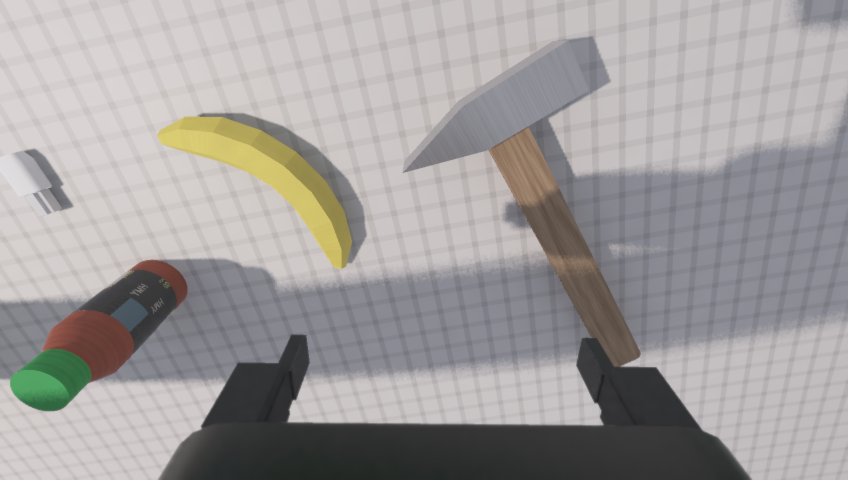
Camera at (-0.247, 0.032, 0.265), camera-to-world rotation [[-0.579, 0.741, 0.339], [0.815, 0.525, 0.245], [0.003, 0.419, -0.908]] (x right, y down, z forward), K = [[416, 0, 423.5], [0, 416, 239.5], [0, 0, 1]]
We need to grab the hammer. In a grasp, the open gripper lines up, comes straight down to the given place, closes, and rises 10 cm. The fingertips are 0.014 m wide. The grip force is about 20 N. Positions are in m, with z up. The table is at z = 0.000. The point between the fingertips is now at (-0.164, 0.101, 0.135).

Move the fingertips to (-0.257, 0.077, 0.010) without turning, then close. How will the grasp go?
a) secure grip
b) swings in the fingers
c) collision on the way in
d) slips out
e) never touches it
b
